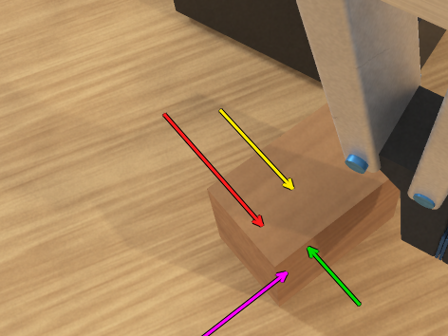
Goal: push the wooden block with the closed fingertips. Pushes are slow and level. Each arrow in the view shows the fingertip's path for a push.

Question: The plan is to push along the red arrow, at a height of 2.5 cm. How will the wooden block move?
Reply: It slides, and turns counterclockwise by about 45° (seen from above).
